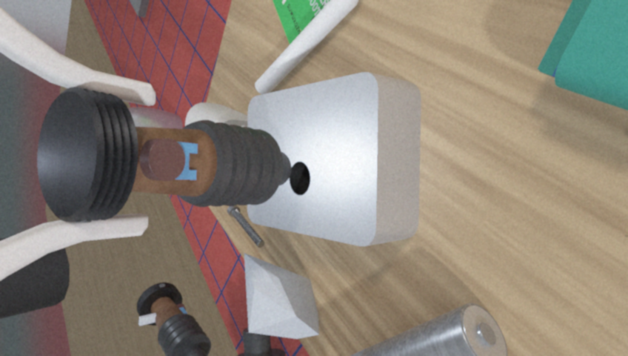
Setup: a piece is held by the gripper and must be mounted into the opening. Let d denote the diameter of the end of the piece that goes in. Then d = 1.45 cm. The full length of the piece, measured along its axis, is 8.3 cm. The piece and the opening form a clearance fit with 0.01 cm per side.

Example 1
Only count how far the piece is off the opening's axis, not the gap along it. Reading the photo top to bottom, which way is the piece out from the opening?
Toward the top

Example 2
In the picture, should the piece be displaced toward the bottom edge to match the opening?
Yes

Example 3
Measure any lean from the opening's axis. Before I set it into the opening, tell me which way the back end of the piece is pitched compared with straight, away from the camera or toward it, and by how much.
Toward the camera by 14°

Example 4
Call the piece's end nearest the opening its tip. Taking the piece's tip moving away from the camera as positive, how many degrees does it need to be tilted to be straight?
-14°

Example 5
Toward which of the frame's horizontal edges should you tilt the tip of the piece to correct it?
Toward the top edge

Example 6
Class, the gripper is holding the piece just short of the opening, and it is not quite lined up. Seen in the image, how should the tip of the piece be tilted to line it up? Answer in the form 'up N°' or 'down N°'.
up 2°

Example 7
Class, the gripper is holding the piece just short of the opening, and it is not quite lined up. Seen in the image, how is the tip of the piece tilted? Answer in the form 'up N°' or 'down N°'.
down 2°
